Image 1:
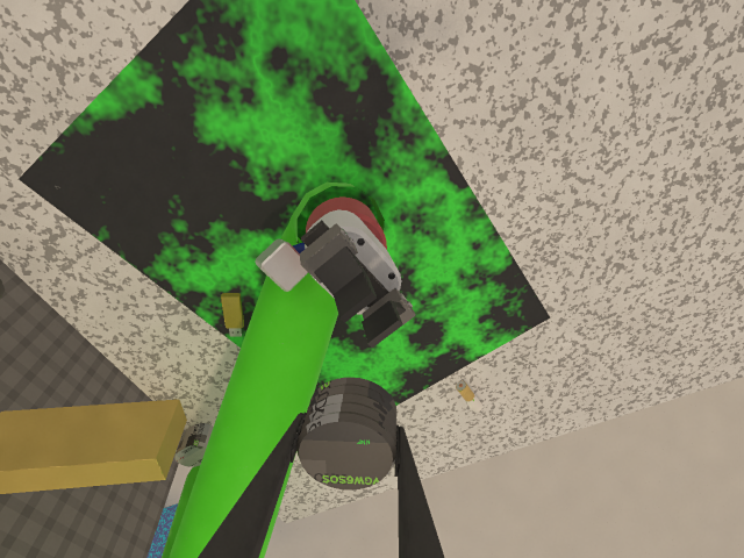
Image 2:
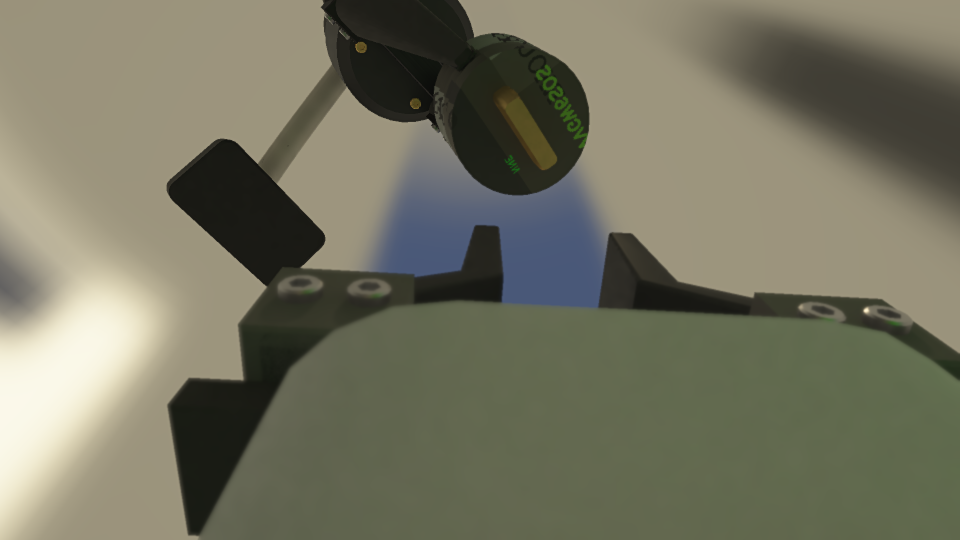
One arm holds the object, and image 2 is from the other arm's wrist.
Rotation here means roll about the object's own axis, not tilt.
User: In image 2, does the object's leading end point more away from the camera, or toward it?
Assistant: Toward
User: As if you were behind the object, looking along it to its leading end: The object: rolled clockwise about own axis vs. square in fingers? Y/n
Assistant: No
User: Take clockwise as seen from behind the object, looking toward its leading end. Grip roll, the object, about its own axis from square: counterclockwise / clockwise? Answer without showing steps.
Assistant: Counterclockwise
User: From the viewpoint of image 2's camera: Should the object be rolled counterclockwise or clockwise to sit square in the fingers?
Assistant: Counterclockwise
